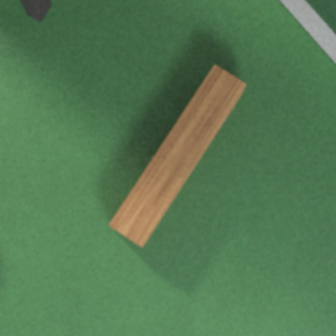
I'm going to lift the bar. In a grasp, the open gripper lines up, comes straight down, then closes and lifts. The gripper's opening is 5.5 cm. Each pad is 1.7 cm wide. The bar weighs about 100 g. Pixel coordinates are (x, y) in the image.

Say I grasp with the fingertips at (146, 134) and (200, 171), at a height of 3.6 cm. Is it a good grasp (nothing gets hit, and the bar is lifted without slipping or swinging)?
No
